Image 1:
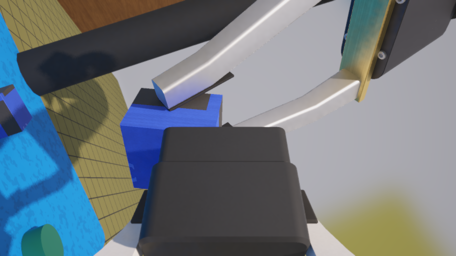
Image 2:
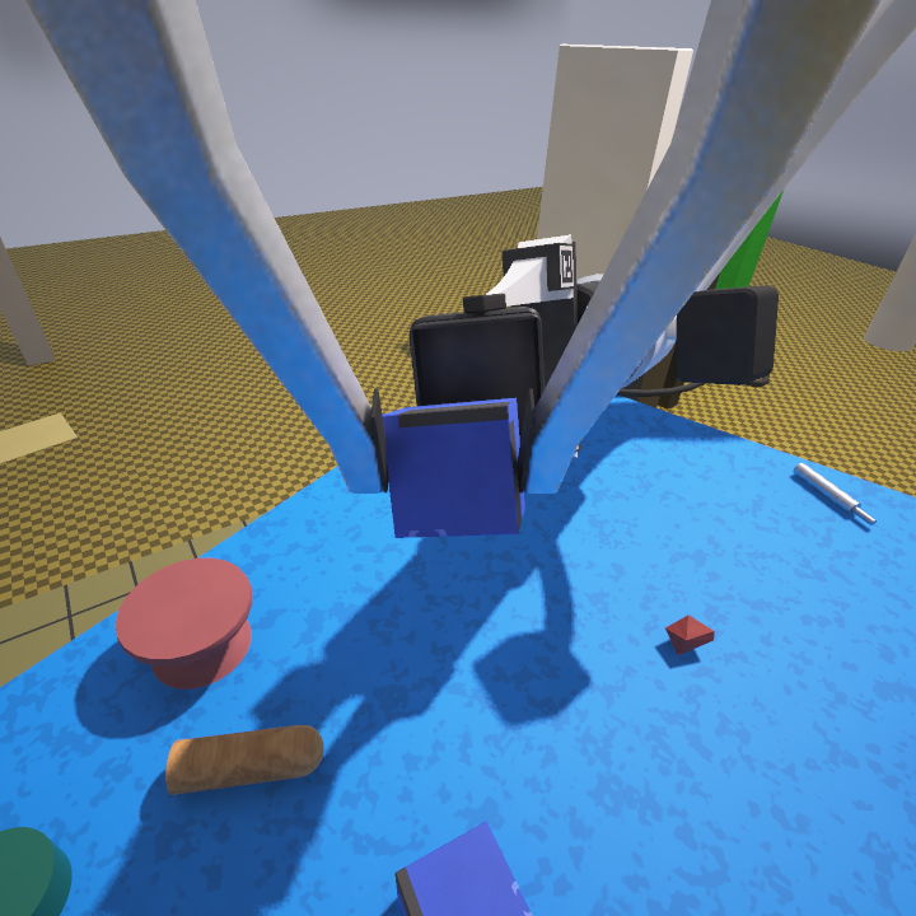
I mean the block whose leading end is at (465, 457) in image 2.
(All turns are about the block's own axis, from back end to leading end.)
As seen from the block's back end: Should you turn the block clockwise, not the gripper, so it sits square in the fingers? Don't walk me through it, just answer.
yes
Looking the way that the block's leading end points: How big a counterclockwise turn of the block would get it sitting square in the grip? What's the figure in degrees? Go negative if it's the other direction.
-6
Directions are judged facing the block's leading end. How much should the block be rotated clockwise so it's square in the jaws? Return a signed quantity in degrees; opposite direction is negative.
-6
